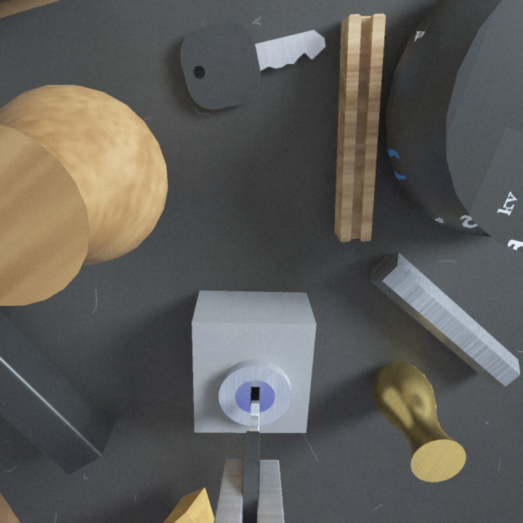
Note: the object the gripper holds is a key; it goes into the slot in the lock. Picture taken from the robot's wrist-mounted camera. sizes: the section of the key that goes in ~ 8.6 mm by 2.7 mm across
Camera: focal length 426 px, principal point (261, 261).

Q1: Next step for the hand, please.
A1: Swing the key's rear end 3° to the right, pivoting on its tip. Then push it straight in.
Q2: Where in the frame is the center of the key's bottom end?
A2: (255, 403)
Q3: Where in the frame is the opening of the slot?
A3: (255, 396)
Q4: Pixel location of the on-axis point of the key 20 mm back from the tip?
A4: (253, 445)
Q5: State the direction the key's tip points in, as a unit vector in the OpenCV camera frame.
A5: [0.02, -0.34, 0.94]
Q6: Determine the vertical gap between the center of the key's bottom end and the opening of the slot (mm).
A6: 3.8
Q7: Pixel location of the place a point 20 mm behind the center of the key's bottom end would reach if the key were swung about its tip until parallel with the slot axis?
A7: (256, 446)
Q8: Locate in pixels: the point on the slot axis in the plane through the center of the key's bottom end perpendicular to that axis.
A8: (255, 403)
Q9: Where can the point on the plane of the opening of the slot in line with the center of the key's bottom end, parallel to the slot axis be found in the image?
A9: (255, 396)
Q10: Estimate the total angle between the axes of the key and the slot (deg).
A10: 3
